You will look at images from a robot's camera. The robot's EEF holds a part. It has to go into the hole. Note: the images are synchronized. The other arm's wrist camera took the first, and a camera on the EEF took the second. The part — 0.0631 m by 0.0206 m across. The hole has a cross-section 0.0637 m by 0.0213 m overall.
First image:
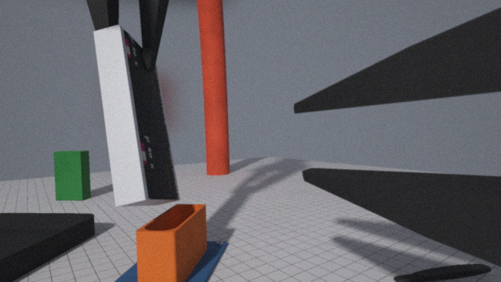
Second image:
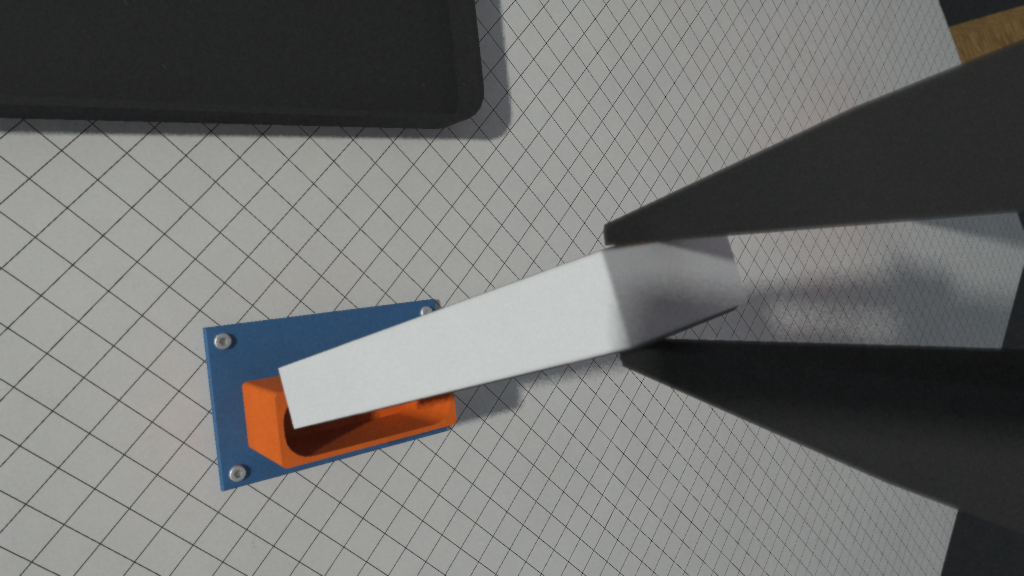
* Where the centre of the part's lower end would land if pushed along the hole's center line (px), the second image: (356, 372)
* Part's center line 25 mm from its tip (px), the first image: (147, 167)
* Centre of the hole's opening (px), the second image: (373, 409)
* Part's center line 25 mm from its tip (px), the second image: (417, 360)
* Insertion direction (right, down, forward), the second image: [-0.61, 0.01, 0.79]
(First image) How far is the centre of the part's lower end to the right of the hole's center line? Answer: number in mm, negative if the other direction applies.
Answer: -15.1
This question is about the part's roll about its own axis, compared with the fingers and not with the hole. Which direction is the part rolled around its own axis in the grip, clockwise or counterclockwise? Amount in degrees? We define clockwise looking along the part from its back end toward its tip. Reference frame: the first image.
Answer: 3° clockwise
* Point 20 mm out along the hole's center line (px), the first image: (174, 187)
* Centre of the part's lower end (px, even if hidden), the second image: (369, 375)
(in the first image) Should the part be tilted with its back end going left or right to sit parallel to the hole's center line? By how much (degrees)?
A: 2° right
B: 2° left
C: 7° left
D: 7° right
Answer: D
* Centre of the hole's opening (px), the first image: (175, 215)
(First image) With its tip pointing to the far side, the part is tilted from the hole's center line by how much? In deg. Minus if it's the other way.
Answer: -17
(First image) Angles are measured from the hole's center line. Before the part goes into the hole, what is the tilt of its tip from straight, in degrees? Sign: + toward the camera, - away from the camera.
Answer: +17°
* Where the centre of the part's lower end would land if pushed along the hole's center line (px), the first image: (153, 217)
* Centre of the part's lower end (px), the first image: (152, 202)
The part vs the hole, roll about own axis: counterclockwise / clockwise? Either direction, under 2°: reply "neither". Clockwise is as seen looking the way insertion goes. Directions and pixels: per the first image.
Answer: Counterclockwise
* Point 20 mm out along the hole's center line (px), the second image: (401, 417)
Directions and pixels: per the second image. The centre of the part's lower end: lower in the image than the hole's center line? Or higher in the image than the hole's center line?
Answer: Higher
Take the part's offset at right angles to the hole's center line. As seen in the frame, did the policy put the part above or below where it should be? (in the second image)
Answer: Above
